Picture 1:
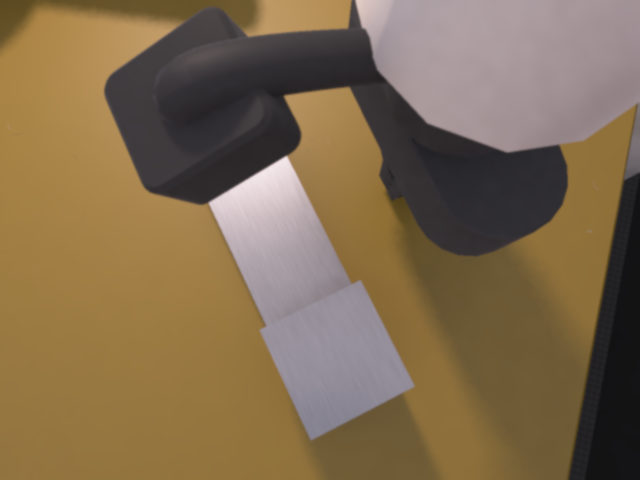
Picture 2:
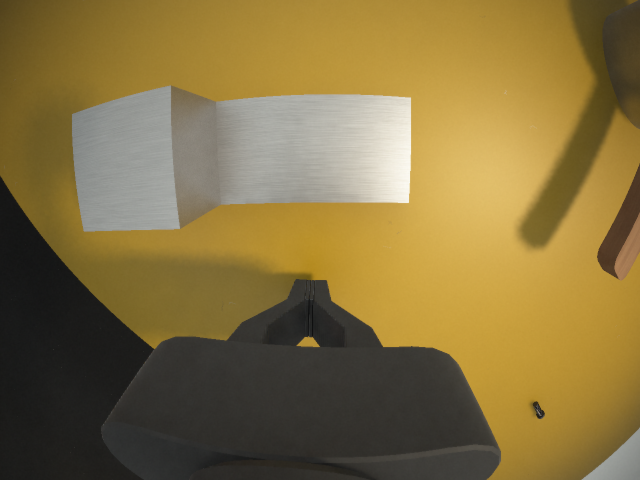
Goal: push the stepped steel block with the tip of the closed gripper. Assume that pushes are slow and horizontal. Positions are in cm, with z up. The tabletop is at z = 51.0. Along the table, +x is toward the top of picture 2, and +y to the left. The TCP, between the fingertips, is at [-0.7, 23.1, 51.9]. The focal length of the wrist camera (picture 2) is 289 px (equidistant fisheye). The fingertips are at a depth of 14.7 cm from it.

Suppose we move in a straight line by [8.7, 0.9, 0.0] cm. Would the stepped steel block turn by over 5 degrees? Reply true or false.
true

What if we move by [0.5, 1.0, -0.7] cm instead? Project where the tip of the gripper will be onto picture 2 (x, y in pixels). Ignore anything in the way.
[292, 283]

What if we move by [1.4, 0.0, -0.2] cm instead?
[309, 271]
